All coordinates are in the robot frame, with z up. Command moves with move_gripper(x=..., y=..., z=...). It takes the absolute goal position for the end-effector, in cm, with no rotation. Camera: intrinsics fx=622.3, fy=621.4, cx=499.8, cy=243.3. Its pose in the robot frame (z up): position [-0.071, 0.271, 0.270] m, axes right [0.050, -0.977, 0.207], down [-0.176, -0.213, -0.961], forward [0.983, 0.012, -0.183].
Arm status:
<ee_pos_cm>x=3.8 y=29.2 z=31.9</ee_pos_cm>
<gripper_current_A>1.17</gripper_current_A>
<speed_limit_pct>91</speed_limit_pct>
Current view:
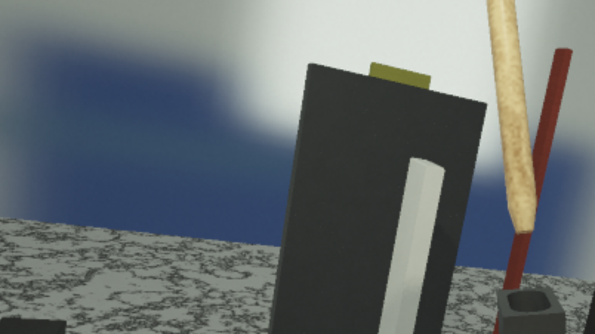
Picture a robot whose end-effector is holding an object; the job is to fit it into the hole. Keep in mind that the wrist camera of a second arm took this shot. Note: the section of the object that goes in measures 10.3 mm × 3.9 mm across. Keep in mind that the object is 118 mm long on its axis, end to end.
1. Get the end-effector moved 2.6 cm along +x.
move_gripper(x=6.4, y=29.2, z=31.9)

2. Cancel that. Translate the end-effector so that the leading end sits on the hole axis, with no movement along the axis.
move_gripper(x=3.8, y=29.2, z=31.9)
